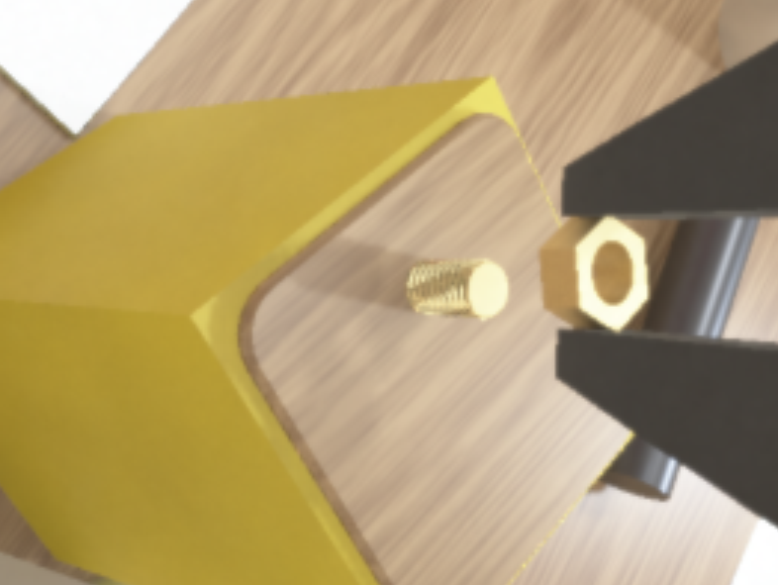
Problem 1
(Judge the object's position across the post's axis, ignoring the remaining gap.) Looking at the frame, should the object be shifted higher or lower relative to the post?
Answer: Lower

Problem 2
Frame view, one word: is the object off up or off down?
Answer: up

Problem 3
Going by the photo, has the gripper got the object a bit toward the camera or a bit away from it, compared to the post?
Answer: A bit away from the camera, 1 mm.

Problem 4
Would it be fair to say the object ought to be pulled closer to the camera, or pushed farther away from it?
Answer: pulled

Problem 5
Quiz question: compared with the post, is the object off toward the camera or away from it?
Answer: Away from it
